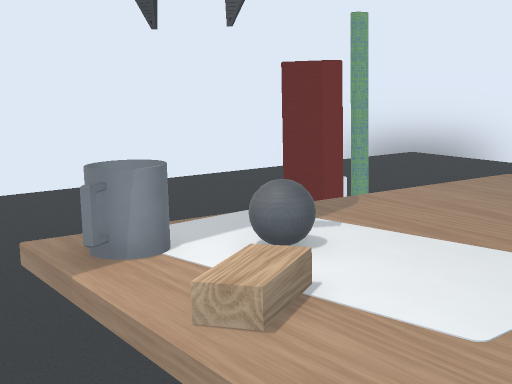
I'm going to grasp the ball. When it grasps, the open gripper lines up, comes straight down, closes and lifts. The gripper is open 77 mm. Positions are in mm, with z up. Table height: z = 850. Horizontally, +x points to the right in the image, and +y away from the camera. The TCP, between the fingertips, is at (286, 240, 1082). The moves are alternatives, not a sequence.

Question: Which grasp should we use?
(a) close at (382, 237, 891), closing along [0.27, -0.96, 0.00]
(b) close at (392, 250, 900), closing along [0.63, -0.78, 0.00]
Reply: (a)
